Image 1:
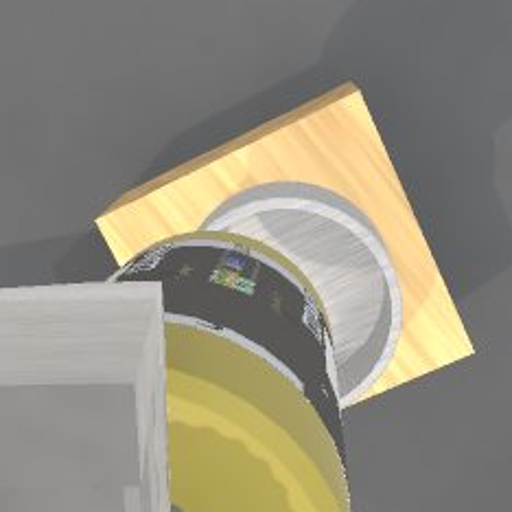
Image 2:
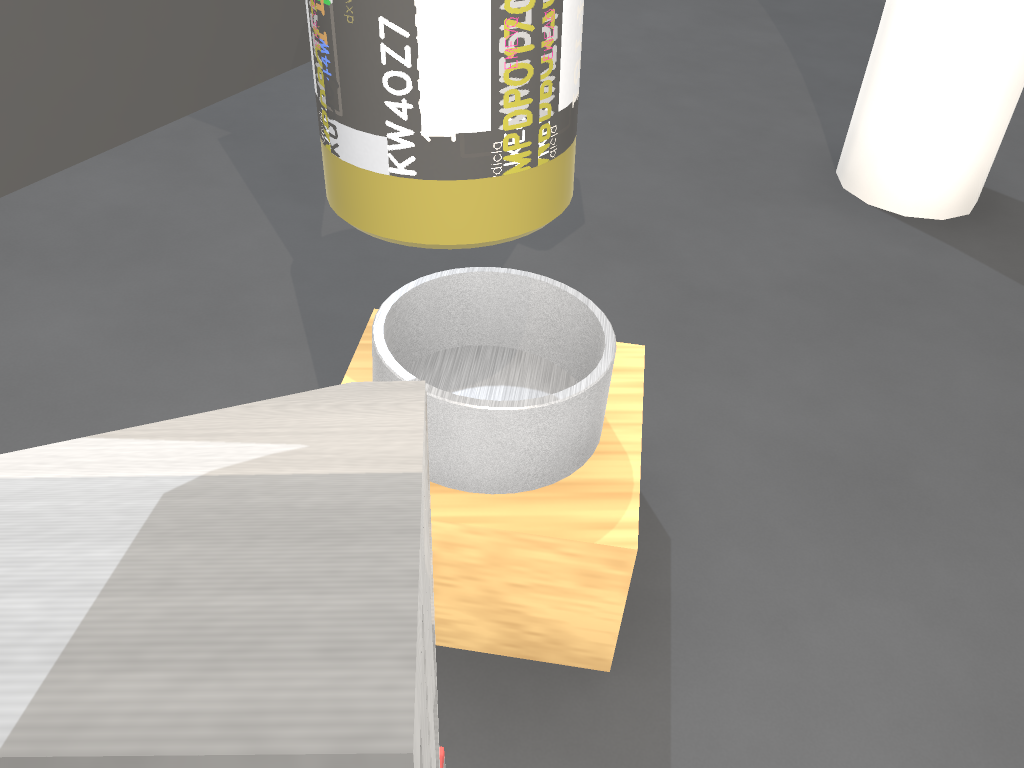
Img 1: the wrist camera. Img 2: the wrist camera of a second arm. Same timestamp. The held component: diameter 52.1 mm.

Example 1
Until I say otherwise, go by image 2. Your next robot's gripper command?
Tilt the held component's back end 4° to the right, pivoting on its leading end. Move the held component 12.0 mm to the right and 10.0 mm further from the camera. Then guide it straight in.
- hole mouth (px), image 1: [284, 314]
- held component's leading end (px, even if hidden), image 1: [211, 349]
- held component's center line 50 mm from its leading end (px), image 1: [180, 431]
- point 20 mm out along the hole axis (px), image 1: [283, 339]
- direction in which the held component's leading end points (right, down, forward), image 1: [0.07, -0.23, 0.97]
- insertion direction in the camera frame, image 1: [0.06, -0.30, 0.95]
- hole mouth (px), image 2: [495, 330]
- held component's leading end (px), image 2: [450, 195]
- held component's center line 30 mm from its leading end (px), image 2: [447, 53]
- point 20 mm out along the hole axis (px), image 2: [500, 261]
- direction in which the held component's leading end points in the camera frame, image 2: [-0.01, 0.81, 0.59]
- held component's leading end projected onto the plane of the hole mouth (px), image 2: [444, 351]
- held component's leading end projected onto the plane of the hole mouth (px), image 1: [227, 296]
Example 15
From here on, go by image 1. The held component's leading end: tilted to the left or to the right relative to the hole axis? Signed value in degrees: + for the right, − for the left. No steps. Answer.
1
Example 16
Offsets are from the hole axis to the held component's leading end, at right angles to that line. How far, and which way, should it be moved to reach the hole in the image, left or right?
15.5 mm right
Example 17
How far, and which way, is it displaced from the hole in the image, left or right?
15.5 mm left
